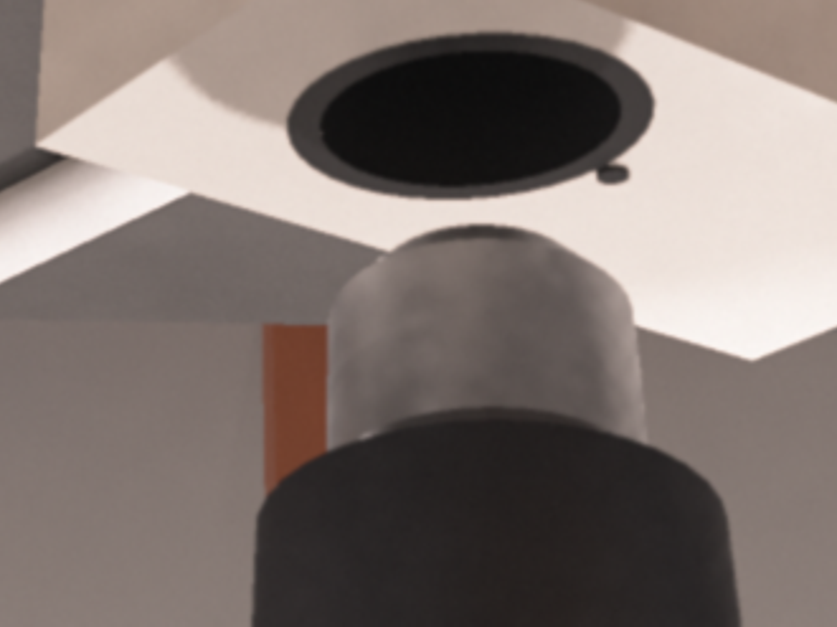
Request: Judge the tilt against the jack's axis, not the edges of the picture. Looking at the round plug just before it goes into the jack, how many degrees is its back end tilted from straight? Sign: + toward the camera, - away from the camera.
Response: +9°

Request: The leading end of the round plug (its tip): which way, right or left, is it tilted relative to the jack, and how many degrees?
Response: Right, 2°

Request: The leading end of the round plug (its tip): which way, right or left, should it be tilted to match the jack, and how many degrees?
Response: Left, 2°

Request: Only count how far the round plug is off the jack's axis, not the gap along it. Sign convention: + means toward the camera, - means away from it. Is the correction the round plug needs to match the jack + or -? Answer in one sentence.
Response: The correction is +.
